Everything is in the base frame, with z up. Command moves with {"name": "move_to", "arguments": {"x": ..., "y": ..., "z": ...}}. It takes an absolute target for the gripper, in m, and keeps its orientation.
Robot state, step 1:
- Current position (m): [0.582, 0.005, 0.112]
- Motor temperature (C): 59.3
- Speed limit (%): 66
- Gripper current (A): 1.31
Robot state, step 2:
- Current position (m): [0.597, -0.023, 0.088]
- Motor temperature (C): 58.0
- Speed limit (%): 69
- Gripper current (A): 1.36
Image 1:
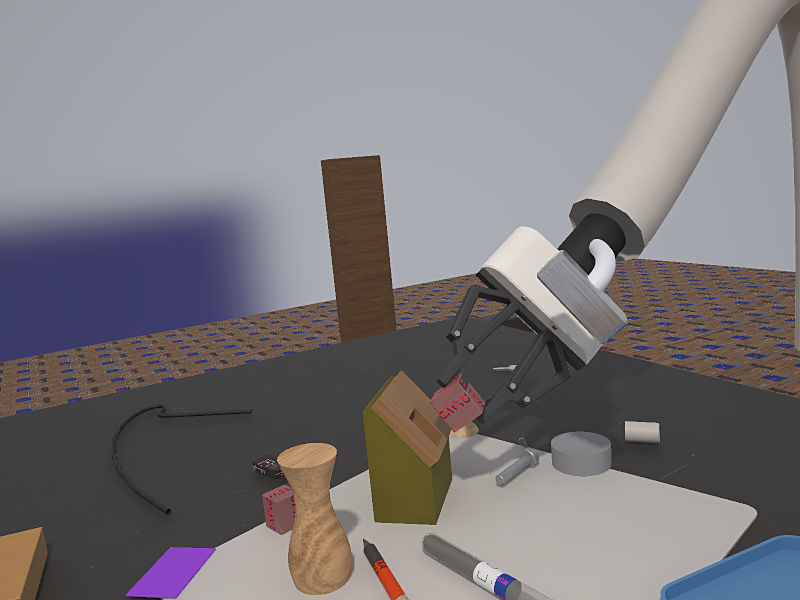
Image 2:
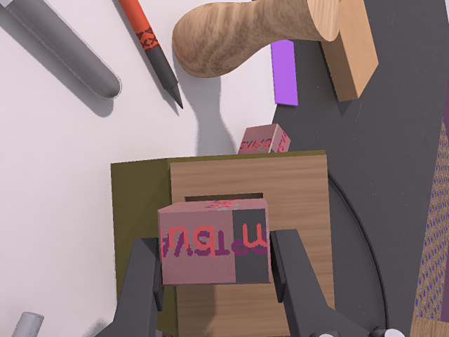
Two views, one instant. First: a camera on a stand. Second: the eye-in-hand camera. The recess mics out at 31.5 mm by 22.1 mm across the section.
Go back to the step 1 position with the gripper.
{"name": "move_to", "arguments": {"x": 0.582, "y": 0.005, "z": 0.112}}
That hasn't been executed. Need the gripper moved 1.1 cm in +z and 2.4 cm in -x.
{"name": "move_to", "arguments": {"x": 0.573, "y": -0.023, "z": 0.099}}
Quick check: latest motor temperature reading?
58.0 C
